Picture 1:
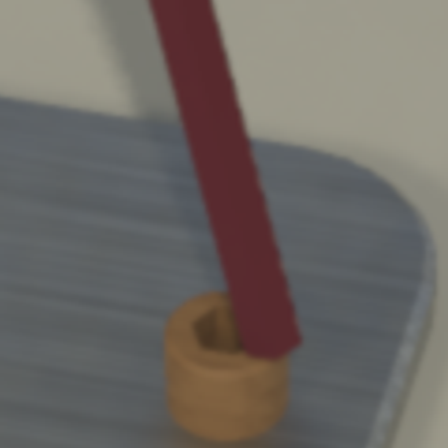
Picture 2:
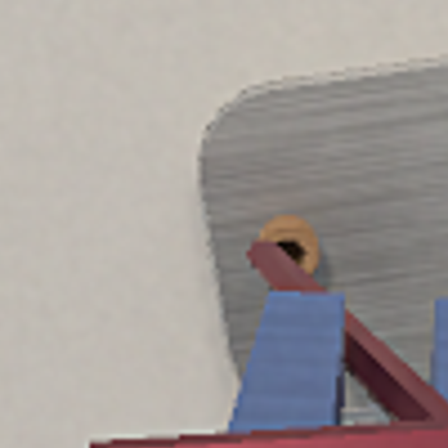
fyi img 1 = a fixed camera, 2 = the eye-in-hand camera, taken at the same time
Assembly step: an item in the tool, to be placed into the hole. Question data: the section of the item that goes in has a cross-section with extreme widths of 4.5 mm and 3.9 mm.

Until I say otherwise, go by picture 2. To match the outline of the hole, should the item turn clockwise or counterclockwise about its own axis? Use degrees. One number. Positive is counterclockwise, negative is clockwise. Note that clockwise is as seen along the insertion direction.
9

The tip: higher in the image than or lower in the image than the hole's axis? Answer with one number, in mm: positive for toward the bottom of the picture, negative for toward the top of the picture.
-0.4

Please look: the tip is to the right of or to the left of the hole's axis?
Left

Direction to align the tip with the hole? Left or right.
Right

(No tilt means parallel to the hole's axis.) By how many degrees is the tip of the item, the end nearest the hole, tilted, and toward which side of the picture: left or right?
11° to the left

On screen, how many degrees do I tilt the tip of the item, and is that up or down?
2°, up

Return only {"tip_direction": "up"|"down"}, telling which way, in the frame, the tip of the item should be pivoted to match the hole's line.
{"tip_direction": "up"}
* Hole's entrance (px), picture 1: (226, 330)
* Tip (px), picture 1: (273, 342)
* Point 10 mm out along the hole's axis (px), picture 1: (224, 223)
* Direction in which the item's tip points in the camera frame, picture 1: [0.26, 0.72, 0.64]
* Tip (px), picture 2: (262, 254)
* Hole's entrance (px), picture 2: (288, 255)
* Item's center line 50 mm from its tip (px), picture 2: (361, 354)
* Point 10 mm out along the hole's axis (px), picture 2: (289, 273)
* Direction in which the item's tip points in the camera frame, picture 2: [-0.23, -0.34, 0.91]
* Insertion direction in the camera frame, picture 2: [-0.03, -0.37, 0.93]
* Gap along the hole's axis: 0.5 mm
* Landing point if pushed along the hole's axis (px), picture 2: (262, 253)
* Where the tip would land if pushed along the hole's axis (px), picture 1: (273, 347)

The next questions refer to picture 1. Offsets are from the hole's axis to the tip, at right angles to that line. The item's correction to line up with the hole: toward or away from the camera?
Away

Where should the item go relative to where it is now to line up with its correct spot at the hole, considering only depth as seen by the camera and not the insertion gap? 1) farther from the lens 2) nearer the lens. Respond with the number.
1

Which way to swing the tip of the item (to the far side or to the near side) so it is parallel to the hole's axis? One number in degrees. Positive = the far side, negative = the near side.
3

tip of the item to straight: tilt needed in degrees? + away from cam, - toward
+3°
